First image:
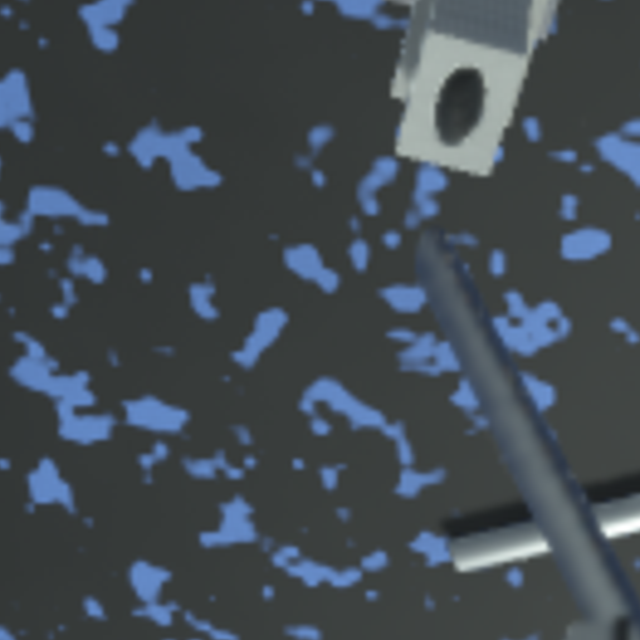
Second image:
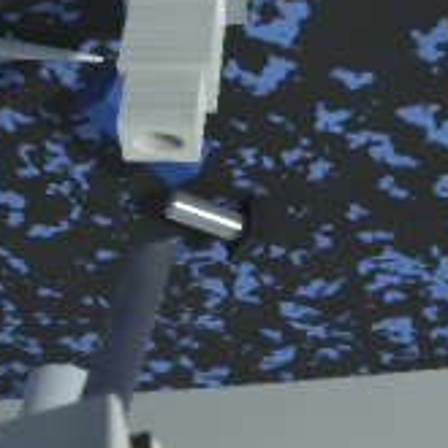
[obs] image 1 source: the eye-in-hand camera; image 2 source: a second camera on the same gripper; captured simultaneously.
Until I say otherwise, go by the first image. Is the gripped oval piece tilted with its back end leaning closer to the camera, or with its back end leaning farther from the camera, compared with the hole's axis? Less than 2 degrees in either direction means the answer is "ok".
Farther
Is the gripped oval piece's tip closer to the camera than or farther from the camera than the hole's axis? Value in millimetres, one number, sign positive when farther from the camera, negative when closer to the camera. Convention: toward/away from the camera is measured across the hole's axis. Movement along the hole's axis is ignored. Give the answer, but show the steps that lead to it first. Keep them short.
The first image: tip at (433, 258), hole at (459, 105)
The second image: tip at (153, 250), hole at (158, 143)
Let g be the gap along the axis, d the offset away from the first image's camera, and s the offset to the right in the first image
s ≈ -0.1 mm
In the first image it looks 15.2 mm out along the axis: 0.48 g + 0.88 d = 15.2
In the second image it looks 20.0 mm out along the axis: 0.74 g - 0.22 d - 0.63 s = 20.0
Solving: g = 27.6 mm, d = 2.2 mm
Answer: 2.2
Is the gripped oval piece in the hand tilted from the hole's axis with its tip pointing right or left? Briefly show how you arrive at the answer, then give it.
Tip at (433, 258)
30 mm back along its center line: (540, 471)
If it were straight, that would be at (401, 456)
The difference has a component of 141.4 px right
At about 11.74 px/mm, that's 141.4 / 11.74 = 12.0 mm
Its back end leans asin(12.0 / 30) = 24° that way, so its tip points left
Answer: Left
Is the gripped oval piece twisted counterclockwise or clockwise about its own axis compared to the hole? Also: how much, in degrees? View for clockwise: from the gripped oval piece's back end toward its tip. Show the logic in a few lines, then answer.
Across its tip, its midline runs from (418, 262) to (447, 255)
Matched to the hole, that would run from (419, 258) to (446, 258)
So it's rolled about 17° counterclockwise
Answer: 17 degrees counterclockwise
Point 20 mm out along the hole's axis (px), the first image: (443, 199)
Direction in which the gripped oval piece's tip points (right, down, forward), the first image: [-0.37, -0.66, 0.66]
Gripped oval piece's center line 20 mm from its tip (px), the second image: (134, 308)
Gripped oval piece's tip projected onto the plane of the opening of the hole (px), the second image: (169, 142)
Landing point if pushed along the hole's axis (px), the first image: (455, 123)
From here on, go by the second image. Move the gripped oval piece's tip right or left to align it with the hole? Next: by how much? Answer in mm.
2.2 mm left
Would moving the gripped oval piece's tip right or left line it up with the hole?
Left
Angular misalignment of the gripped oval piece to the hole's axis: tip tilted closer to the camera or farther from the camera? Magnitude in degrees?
23 degrees farther
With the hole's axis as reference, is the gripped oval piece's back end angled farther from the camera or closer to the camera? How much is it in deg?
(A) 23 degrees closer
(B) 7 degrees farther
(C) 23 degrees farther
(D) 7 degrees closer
A
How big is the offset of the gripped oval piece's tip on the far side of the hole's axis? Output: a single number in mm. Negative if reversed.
-0.6
